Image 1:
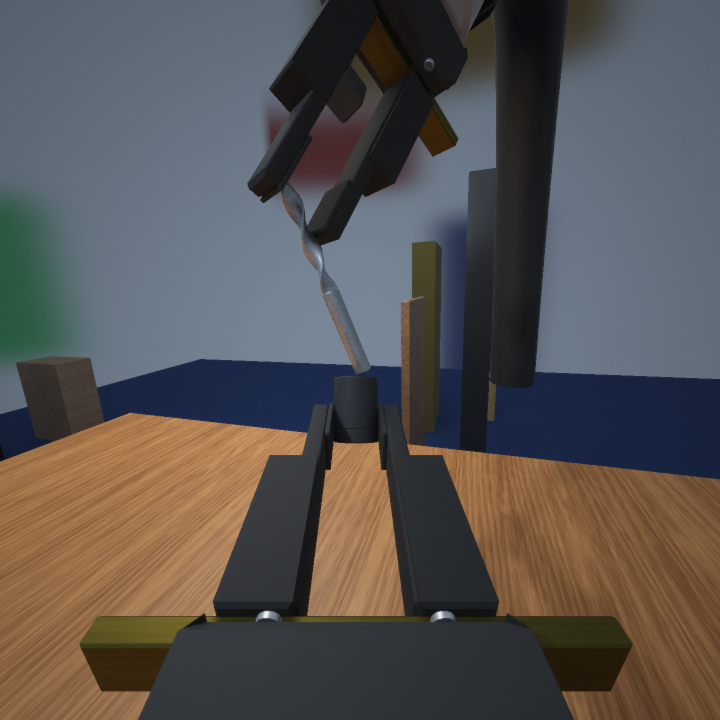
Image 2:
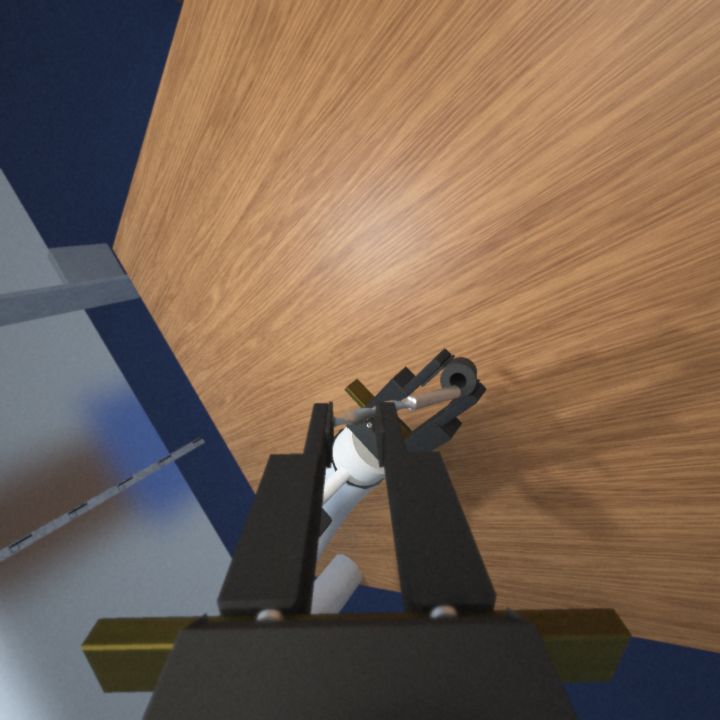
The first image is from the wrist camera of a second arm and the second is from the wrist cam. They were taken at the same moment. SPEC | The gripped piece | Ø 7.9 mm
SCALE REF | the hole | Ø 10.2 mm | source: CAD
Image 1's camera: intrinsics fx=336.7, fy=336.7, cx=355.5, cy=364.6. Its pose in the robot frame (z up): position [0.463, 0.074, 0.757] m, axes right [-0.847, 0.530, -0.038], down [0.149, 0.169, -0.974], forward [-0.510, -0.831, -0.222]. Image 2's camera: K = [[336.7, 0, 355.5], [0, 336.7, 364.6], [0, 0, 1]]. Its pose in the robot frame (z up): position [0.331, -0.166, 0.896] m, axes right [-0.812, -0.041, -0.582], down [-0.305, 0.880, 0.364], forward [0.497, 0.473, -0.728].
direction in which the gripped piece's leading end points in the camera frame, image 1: [0.38, 0.90, 0.23]
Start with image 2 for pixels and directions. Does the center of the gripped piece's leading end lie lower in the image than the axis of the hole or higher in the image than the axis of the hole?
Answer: lower
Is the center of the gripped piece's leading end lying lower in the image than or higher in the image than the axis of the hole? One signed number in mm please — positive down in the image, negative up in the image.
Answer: +6.3
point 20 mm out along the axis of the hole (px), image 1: (356, 338)
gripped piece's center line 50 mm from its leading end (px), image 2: (397, 406)
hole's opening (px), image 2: (457, 380)
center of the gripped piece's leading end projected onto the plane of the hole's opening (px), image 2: (456, 390)
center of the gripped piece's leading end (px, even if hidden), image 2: (455, 391)
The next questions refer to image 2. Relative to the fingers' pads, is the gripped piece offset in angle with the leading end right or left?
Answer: right
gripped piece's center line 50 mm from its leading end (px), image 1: (321, 271)
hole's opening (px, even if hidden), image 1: (356, 378)
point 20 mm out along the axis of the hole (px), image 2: (455, 387)
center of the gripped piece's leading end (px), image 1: (363, 371)
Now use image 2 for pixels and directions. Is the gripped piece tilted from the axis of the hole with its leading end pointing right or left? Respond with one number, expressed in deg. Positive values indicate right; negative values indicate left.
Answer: +32
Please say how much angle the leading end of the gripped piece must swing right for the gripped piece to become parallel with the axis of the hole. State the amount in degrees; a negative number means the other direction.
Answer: -32
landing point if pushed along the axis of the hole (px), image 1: (363, 377)
